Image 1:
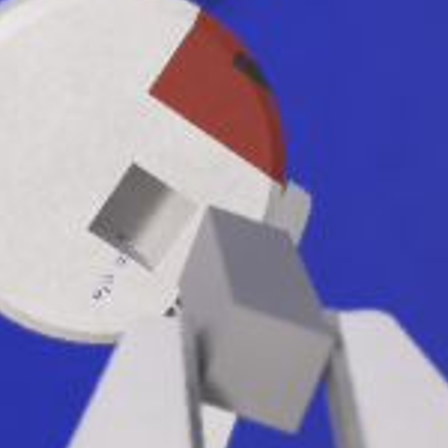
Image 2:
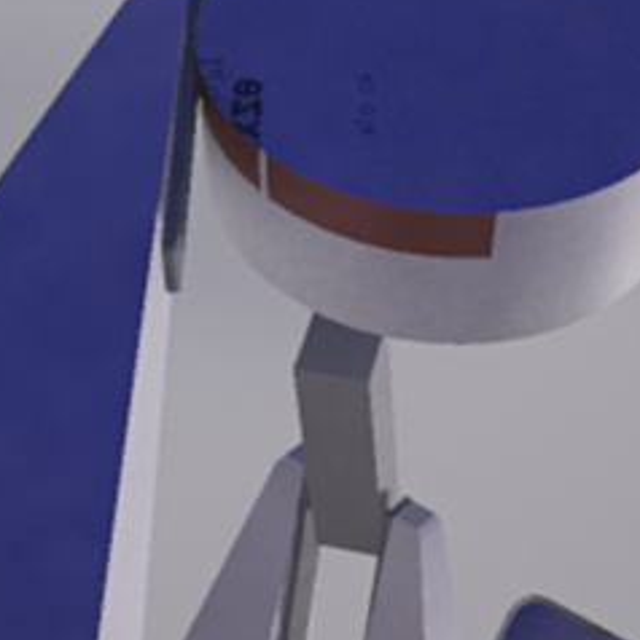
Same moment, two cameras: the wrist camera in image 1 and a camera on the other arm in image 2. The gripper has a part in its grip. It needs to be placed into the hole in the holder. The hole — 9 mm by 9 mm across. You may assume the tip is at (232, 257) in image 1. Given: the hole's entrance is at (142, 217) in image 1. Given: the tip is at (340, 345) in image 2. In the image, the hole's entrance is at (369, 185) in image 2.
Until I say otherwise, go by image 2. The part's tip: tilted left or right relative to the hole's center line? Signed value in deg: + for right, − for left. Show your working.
Tip at (340, 345)
20 mm back along its center line: (352, 467)
If it were straight, that would be at (339, 456)
The difference has a component of 13.9 px right
At about 9.01 px/mm, that's 13.9 / 9.01 = 1.5 mm
Its back end leans asin(1.5 / 20) = 4° that way, so its tip points left
Answer: -4
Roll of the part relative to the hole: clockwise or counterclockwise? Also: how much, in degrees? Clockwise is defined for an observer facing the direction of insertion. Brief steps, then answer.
Across its tip, its midline runs from (303, 339) to (378, 351)
Matched to the hole, that would run from (301, 347) to (379, 343)
So it's rolled about 15° counterclockwise
Answer: counterclockwise, 15°
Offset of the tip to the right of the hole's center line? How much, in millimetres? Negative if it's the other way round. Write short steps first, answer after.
Tip at (340, 345), hole at (369, 185)
Gap along the axis ≈ 28.6 mm
Pushed straight in, it lands at (343, 144)
Its miss has a component of 27.5 px left
Scale that way ≈ 11.54 px/mm
Offset = 27.5 / 11.54 = 2.4 mm
Answer: -2.4
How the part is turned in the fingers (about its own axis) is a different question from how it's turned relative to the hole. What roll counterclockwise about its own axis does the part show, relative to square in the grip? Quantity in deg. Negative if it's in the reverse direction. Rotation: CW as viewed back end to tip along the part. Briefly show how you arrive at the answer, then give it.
Across its tip, its midline runs from (303, 339) to (378, 351)
Square in the fingers, that would run from (309, 329) to (372, 361)
So it's rolled about 21° clockwise
Answer: -21
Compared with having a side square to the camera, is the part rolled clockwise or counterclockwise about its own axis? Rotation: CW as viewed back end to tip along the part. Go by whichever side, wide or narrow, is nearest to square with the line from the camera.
counterclockwise
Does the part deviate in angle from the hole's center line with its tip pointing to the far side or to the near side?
far side
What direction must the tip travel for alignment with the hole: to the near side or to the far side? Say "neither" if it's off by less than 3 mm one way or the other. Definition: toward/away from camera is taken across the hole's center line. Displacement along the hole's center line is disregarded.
near side
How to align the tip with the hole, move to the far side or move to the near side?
near side
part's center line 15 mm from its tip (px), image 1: (247, 307)
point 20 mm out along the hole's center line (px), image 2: (365, 332)
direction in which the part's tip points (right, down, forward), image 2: [-0.08, -0.81, -0.57]
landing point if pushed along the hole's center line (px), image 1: (185, 190)
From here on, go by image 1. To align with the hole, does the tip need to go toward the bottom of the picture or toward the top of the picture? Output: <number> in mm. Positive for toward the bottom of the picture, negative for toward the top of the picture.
3.0
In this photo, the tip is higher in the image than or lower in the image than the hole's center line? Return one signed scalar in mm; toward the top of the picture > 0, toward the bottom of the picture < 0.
3.0
